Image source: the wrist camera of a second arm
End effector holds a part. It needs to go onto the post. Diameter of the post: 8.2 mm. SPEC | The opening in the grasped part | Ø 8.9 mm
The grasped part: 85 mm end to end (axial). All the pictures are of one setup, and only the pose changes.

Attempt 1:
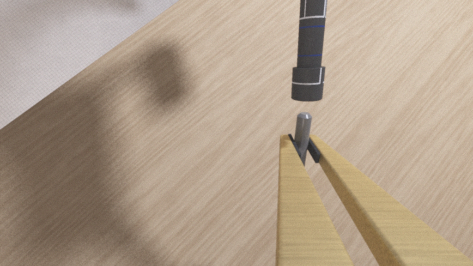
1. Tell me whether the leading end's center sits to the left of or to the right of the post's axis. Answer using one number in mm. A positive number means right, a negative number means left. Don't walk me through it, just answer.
0

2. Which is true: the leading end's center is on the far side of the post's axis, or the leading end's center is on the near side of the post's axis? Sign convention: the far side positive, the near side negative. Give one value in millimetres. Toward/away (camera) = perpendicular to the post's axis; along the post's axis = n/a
-10

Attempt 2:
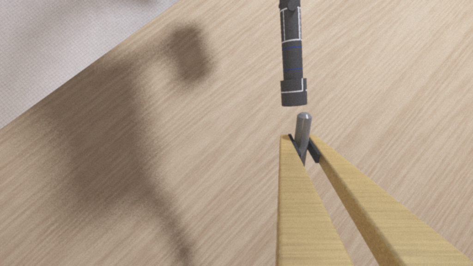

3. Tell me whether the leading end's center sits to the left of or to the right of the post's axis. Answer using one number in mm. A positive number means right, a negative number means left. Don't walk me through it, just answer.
-6

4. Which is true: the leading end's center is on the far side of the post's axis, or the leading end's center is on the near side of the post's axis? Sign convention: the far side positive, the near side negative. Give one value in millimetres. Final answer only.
8

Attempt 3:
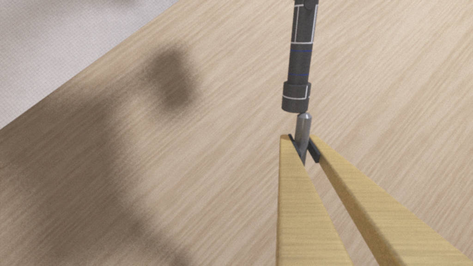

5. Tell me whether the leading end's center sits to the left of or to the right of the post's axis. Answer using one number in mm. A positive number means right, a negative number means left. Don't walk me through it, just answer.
-6

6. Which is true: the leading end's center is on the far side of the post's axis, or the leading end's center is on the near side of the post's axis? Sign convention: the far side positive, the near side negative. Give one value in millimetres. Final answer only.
4

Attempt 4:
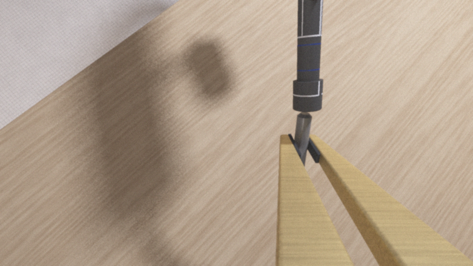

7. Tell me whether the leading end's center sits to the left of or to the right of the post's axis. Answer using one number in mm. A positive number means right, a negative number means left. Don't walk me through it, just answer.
1

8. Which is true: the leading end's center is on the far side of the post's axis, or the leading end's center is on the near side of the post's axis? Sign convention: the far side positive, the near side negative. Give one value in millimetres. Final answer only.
-3

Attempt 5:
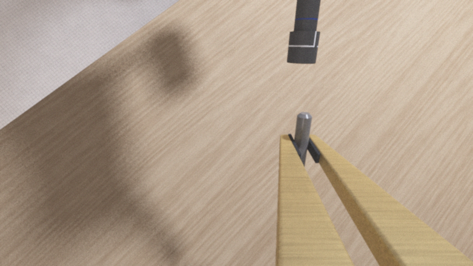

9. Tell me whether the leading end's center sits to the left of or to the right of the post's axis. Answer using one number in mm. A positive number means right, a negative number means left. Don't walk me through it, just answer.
-5

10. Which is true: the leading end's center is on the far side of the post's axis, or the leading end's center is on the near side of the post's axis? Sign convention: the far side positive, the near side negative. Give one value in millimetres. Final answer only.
4

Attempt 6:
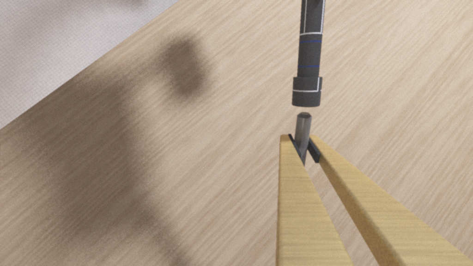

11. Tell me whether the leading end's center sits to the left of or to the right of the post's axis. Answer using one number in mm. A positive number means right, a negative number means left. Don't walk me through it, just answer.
0

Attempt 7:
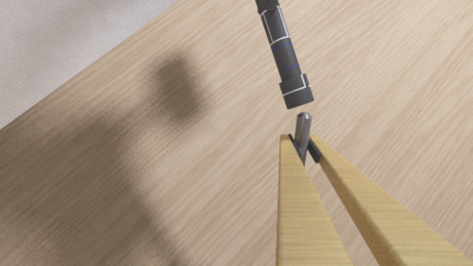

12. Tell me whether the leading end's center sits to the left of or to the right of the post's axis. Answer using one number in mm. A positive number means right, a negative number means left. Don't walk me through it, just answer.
-3

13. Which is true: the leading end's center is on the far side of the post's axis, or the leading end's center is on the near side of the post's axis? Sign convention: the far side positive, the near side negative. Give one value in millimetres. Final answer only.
-2

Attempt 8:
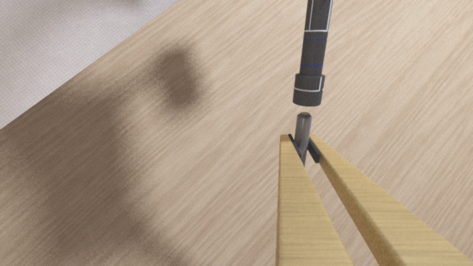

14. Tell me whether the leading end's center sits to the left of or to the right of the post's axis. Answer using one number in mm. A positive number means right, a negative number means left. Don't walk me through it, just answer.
0

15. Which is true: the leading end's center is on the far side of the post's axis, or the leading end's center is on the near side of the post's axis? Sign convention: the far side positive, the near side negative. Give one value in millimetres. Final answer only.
0
